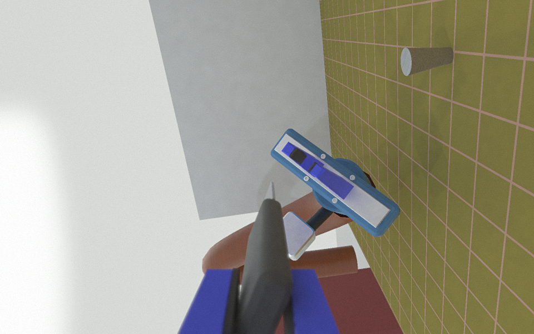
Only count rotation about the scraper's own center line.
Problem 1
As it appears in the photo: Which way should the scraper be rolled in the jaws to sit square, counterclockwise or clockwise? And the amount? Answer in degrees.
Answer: Counterclockwise, 21°
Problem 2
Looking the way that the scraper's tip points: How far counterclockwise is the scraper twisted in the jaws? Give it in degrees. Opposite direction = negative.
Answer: -21
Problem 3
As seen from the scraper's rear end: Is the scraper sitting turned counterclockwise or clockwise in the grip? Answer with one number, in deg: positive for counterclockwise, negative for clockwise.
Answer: -21
